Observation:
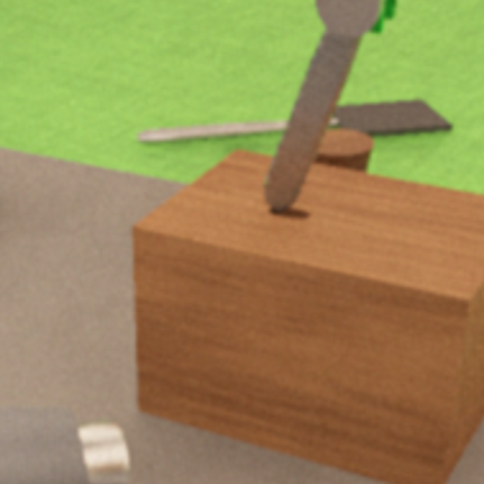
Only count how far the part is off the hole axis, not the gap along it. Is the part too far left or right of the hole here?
left
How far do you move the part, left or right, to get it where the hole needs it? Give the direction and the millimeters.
3 mm right
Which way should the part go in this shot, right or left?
It should go right.
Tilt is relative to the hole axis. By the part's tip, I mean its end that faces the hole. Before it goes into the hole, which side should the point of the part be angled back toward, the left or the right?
It should be angled back toward the right.
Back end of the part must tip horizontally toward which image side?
Left
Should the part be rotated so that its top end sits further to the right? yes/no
no
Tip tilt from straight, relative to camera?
22° away from the camera.
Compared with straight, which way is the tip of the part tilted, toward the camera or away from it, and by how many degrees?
Away from the camera, 22°
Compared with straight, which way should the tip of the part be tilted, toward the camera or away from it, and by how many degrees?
Toward the camera, 22°
